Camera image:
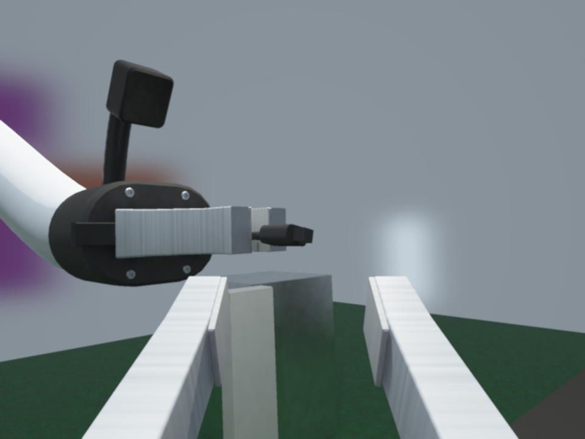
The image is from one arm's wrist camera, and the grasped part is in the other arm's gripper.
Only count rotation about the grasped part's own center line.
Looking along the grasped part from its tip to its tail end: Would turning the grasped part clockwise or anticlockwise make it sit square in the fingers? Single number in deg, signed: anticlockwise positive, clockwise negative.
12
